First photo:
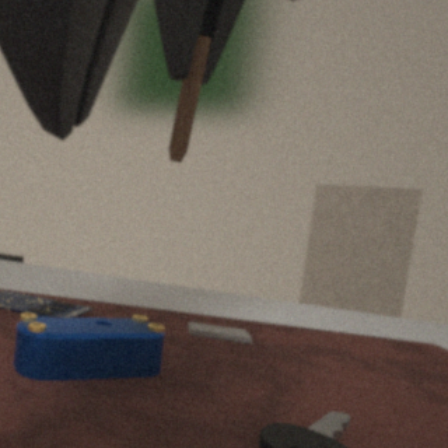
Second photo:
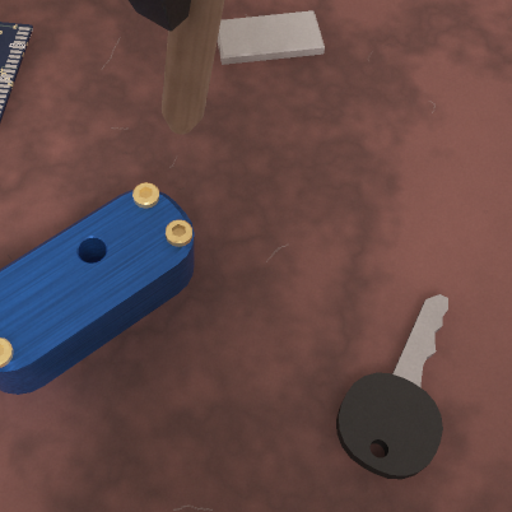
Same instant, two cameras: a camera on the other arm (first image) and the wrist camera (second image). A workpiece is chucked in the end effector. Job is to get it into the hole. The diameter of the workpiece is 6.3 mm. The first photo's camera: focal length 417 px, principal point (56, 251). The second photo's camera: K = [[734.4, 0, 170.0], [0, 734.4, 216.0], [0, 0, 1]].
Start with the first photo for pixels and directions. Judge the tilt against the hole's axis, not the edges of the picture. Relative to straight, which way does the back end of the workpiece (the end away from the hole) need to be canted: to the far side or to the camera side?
Far side

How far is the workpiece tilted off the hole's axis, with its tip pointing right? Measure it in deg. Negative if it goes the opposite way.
-5

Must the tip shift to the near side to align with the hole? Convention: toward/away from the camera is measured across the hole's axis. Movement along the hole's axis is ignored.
No
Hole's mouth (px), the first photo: (103, 323)
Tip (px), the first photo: (175, 161)
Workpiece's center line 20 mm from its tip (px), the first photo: (187, 101)
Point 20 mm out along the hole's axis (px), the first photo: (108, 275)
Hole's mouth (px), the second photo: (92, 249)
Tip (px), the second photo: (180, 124)
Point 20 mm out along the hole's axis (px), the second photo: (80, 204)
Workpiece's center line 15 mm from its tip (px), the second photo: (189, 61)
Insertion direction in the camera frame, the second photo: [0.03, 0.52, 0.86]
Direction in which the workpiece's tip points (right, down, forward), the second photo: [-0.06, 0.45, 0.89]
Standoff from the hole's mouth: 64.6 mm
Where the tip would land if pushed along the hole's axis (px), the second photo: (186, 302)
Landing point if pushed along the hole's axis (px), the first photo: (154, 342)

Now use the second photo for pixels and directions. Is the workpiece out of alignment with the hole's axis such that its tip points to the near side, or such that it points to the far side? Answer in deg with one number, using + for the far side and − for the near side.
5

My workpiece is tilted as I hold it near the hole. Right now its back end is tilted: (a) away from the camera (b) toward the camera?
b
